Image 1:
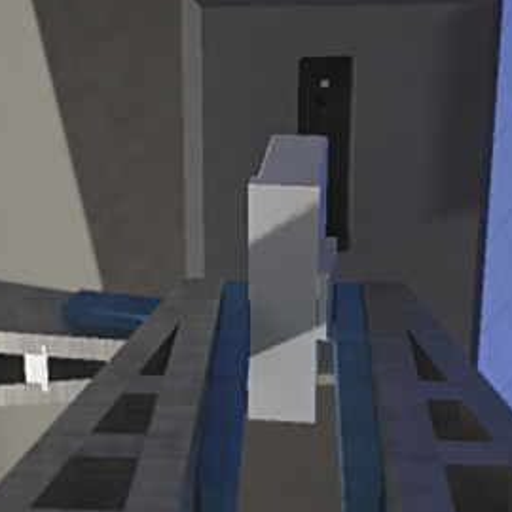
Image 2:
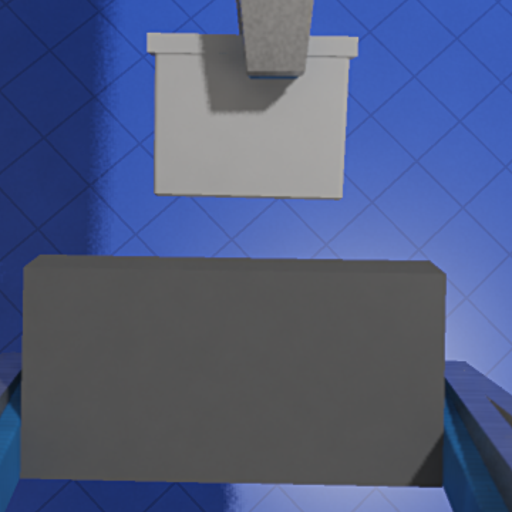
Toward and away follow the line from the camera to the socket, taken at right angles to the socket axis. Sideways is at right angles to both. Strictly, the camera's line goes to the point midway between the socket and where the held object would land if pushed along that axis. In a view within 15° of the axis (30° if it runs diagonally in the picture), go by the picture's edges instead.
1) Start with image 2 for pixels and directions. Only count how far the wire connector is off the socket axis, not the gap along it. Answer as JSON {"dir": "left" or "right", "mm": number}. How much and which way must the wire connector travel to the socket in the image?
{"dir": "left", "mm": 6}

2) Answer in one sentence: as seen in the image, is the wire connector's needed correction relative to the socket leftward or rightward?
Its needed correction is leftward.

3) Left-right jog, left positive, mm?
6 mm

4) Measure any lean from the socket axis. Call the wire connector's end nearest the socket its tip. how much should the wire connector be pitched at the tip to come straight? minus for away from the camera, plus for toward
+11°

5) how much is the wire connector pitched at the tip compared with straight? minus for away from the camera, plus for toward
-11°

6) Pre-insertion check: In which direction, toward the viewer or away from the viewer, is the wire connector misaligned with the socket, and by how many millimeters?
Toward the viewer, 4 mm
